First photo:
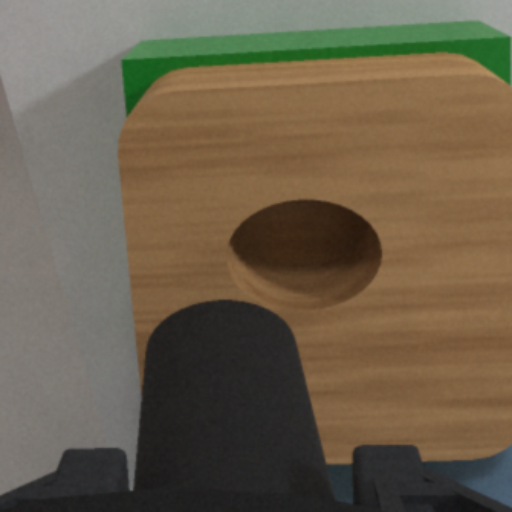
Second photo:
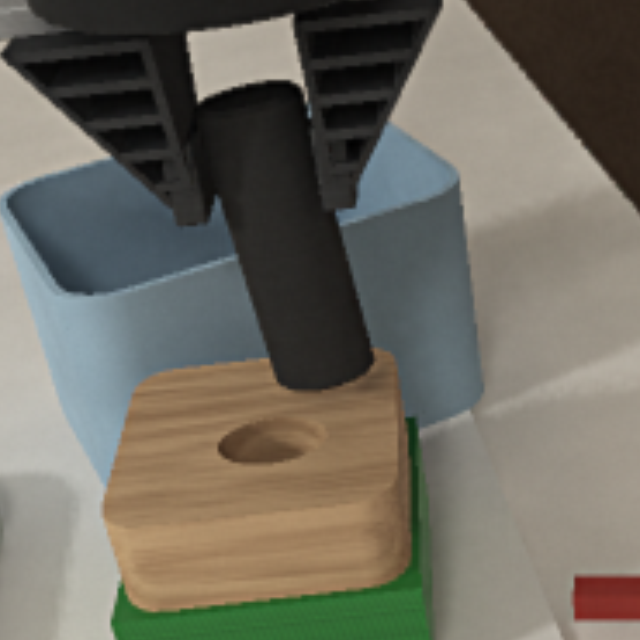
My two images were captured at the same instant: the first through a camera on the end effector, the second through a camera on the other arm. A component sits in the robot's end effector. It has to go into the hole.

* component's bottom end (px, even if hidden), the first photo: (220, 347)
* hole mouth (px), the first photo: (303, 255)
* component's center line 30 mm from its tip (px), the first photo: (229, 457)
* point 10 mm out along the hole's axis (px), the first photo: (305, 278)
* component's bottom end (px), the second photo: (326, 373)
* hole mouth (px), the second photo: (272, 440)
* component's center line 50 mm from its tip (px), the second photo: (269, 176)
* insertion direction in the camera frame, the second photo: [0.10, 0.81, 0.58]
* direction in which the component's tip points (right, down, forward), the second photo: [0.19, 0.81, 0.56]
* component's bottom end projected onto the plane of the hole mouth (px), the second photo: (333, 407)
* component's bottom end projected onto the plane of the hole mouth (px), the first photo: (224, 322)
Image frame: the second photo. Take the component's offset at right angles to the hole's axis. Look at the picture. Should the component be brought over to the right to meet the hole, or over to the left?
left
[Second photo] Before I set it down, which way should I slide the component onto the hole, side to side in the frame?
Left
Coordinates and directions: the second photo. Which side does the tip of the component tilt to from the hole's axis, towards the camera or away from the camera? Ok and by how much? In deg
towards, 2 deg
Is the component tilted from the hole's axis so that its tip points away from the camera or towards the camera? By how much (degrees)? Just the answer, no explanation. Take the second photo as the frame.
towards, 2 deg
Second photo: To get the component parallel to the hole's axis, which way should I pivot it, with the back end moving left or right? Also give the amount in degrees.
right, 5 deg
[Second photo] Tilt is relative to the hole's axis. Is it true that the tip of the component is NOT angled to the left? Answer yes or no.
yes
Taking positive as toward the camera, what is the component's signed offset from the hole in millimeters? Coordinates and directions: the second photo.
-9.0 mm
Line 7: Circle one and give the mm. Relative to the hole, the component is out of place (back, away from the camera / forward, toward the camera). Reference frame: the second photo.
Back, away from the camera, 9.0 mm
